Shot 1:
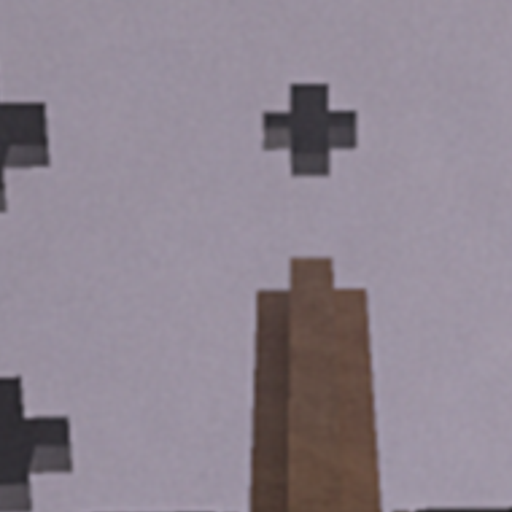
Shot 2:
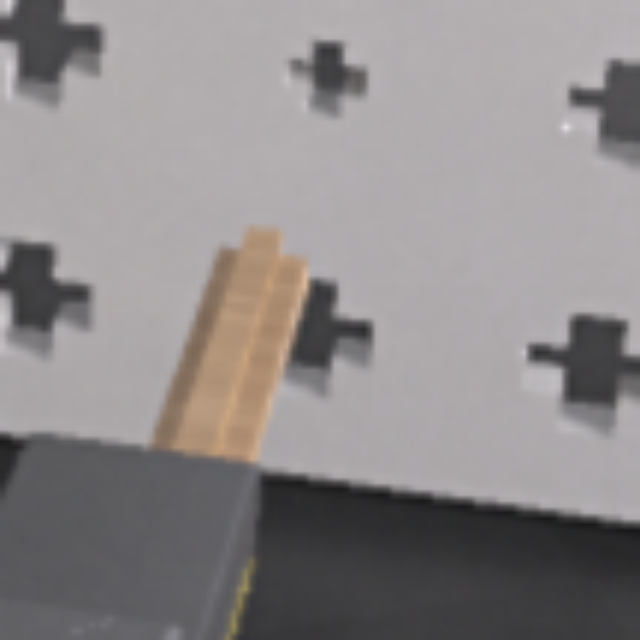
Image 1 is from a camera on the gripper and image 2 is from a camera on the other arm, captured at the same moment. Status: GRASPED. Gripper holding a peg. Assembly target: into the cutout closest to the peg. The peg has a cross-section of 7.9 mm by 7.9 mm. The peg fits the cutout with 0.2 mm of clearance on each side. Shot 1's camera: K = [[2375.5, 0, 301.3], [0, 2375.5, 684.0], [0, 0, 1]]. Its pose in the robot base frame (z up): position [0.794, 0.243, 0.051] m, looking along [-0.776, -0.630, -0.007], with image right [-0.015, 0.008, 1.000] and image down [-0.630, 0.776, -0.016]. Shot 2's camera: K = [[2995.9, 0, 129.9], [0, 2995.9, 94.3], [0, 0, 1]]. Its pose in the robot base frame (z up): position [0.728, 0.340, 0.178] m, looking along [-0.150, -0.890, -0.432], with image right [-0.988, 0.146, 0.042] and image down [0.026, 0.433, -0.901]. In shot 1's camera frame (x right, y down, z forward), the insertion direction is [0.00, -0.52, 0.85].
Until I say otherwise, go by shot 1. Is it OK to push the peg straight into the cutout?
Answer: Yes. It's lined up and straight, so slide it straight in.
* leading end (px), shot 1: (312, 306)
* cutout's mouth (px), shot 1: (309, 130)
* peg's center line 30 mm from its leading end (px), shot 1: (315, 494)
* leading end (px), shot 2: (264, 265)
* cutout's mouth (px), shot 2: (325, 79)
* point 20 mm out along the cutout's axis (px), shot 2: (297, 166)
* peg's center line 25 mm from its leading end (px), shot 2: (217, 410)
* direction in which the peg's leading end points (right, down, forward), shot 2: [0.19, -0.42, 0.89]
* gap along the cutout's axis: 39.9 mm
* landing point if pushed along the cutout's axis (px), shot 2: (324, 79)
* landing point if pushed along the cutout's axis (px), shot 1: (309, 129)

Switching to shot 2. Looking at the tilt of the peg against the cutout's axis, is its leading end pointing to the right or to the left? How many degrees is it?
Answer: 0°
